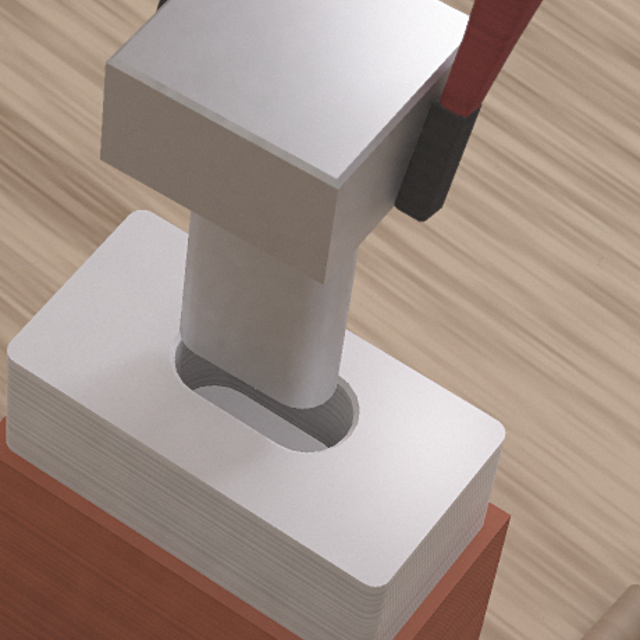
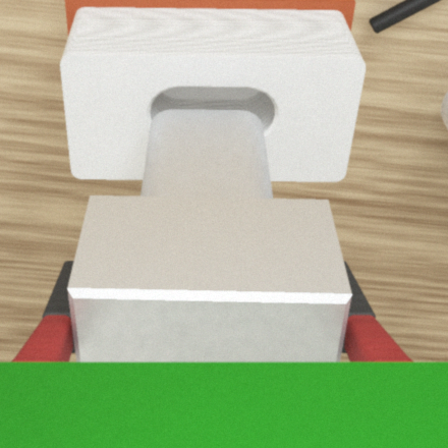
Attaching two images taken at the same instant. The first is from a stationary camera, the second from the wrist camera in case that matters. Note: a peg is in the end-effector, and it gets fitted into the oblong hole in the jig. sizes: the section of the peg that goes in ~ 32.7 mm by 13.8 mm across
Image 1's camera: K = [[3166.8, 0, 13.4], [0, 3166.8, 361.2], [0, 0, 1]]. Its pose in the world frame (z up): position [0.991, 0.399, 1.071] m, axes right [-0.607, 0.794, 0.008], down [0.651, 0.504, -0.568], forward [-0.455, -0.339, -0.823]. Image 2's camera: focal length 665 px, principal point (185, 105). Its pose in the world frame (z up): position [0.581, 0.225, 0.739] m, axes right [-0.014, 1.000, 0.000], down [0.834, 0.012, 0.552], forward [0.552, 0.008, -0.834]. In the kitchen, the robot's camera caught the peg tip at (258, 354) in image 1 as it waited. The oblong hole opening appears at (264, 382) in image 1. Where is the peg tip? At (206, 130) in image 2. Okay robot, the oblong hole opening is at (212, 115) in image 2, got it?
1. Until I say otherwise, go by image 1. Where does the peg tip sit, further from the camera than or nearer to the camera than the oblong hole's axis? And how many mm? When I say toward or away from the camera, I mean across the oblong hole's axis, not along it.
further, 1.0 mm
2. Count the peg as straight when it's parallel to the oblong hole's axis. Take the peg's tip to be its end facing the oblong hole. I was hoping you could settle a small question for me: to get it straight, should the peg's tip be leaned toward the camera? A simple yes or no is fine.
No
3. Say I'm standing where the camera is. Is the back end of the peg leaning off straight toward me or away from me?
Away
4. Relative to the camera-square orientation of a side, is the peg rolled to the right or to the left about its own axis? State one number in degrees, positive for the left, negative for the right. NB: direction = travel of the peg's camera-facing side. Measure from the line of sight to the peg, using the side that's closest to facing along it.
28
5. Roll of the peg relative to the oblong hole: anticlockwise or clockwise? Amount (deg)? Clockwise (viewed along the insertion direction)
anticlockwise, 1 degree
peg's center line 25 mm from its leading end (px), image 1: (268, 269)
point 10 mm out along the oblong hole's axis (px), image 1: (267, 352)
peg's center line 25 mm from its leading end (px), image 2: (206, 183)
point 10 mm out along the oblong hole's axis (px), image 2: (213, 135)
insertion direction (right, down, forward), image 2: [0.00, -0.55, 0.83]
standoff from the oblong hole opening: 7.6 mm
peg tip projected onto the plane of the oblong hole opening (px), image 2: (205, 115)
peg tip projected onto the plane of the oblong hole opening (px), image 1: (255, 377)
